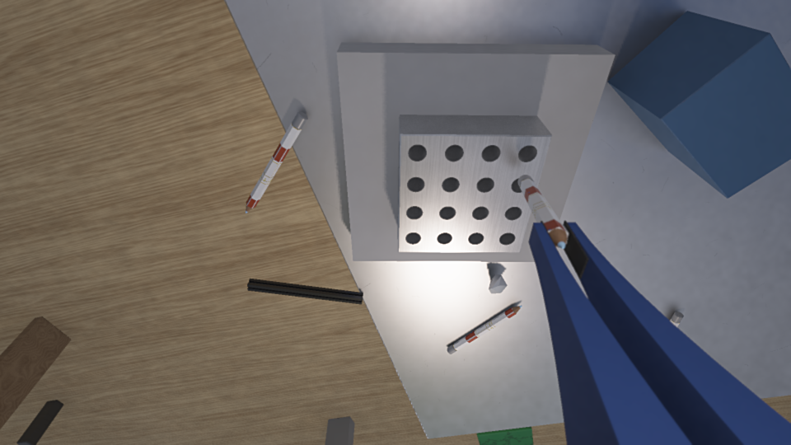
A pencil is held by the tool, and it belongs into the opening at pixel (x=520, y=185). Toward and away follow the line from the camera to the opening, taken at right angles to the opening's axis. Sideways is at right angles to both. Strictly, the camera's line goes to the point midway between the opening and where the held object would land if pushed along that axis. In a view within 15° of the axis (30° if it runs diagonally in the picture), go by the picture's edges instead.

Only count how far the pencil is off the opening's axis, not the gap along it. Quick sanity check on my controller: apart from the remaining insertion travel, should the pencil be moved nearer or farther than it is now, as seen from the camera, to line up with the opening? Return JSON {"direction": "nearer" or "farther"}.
{"direction": "farther"}
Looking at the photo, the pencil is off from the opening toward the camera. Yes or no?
Yes
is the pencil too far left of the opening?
no
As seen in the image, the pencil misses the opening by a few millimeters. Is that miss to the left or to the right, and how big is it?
To the right, 4 mm
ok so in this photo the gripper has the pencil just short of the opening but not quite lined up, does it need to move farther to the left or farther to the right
farther to the left
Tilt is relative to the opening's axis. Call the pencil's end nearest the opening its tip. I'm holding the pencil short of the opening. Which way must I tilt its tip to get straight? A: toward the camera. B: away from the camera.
A
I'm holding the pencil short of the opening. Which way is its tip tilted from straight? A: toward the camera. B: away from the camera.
B
